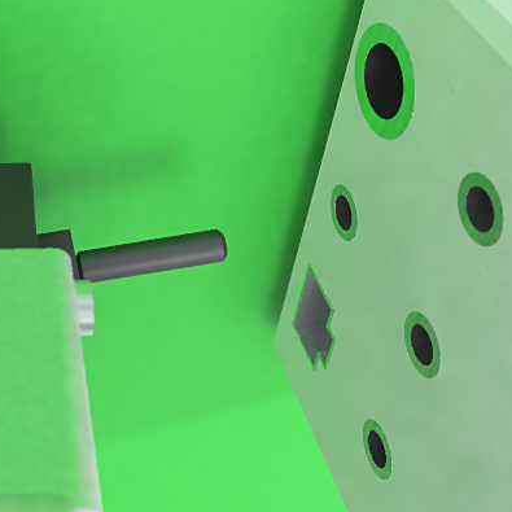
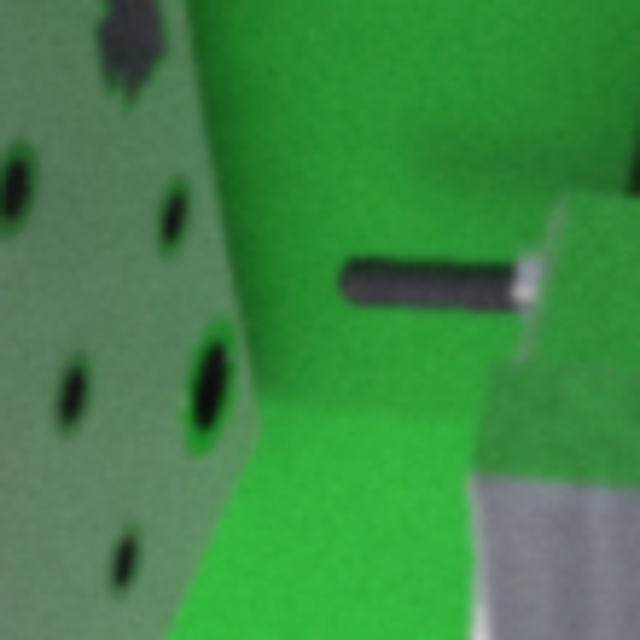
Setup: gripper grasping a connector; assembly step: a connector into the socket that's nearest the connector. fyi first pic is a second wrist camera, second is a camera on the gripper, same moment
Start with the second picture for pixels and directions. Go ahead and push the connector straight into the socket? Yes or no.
No. Tilt the connector's rear end 7° down in the image and 4° away from the camera, pivoting on its tip. Move the connector 0.24 cm up in the image and 0.20 cm away from the camera. Then guide it straight in.
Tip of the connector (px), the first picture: (224, 244)
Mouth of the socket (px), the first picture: (343, 212)
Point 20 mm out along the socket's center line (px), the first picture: (186, 230)
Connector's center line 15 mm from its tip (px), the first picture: (101, 264)
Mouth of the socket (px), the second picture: (173, 217)
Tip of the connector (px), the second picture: (344, 280)
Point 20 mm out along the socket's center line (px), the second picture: (401, 260)
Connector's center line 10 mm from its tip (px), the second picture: (464, 286)
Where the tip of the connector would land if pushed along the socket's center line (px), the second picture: (159, 244)
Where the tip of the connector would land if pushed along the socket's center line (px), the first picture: (354, 229)
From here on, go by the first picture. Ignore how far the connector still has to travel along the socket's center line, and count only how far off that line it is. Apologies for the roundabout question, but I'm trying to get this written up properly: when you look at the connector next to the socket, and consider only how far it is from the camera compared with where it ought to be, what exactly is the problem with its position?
It's too close to the camera
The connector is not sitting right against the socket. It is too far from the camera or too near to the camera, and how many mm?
Too near to the camera, by 2.2 mm.
